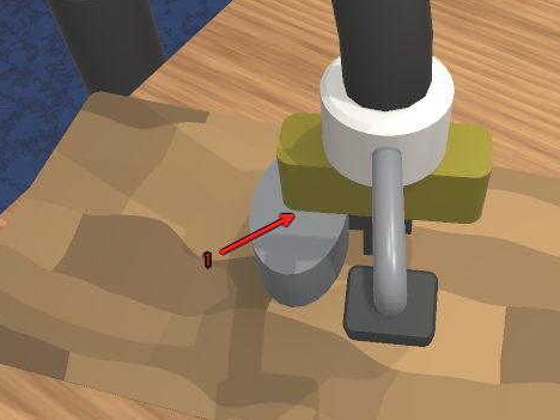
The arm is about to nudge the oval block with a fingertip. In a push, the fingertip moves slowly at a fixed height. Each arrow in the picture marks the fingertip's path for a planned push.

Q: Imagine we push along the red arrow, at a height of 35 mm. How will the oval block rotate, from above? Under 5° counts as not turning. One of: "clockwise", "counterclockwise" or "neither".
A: neither
